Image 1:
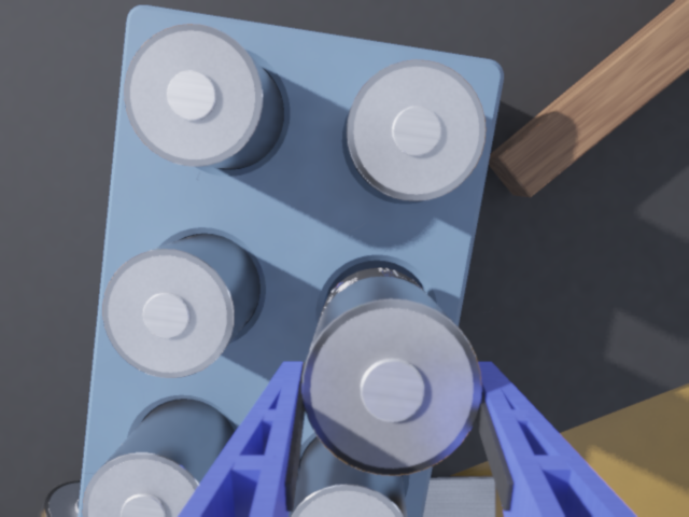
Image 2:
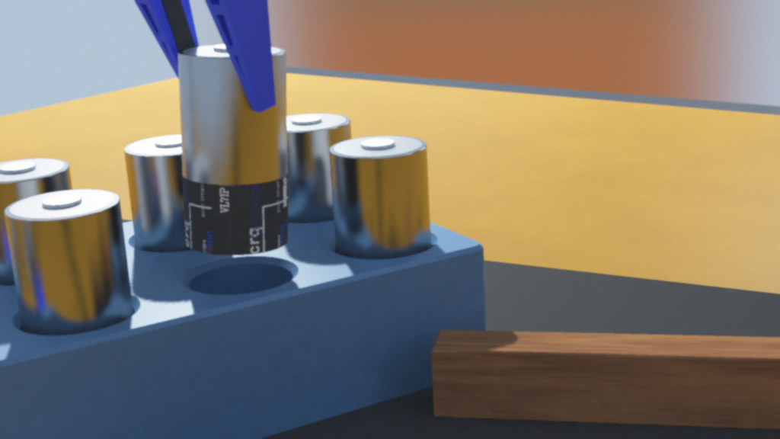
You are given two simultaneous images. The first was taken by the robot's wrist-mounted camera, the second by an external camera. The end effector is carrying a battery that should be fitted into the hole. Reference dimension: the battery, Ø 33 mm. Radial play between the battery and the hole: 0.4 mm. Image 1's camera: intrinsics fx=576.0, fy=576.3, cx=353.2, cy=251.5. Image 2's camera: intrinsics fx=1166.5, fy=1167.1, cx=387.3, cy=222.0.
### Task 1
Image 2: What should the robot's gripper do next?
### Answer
Tilt the battery's rear end 4° left, pivoting on its tip. Then slide it straight in.
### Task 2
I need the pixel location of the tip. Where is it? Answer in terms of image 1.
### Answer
[377, 325]
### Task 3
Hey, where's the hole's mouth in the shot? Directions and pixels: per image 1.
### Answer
[377, 315]
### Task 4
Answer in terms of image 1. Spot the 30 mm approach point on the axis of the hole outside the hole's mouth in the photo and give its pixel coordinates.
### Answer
[379, 343]
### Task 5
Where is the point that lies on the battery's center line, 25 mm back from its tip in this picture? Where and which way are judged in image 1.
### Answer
[382, 344]
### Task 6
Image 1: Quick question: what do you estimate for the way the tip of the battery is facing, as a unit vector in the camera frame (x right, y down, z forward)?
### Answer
[0.00, -0.07, 1.00]
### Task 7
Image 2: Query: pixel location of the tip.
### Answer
[237, 241]
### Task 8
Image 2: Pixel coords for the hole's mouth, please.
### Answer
[240, 274]
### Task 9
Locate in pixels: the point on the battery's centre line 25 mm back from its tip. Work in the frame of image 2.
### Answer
[235, 165]
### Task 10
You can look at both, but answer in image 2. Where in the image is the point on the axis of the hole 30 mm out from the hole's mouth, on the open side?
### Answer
[232, 185]
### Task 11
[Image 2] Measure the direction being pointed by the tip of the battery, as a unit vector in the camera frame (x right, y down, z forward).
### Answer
[-0.01, 0.97, 0.26]
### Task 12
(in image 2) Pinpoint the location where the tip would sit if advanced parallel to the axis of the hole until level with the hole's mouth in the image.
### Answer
[240, 274]
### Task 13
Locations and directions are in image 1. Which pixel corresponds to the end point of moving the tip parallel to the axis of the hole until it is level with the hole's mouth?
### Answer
[377, 315]
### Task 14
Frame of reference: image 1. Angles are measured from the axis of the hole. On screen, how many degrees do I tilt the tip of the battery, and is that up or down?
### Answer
4°, up
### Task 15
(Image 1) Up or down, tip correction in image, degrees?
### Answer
Up 4°
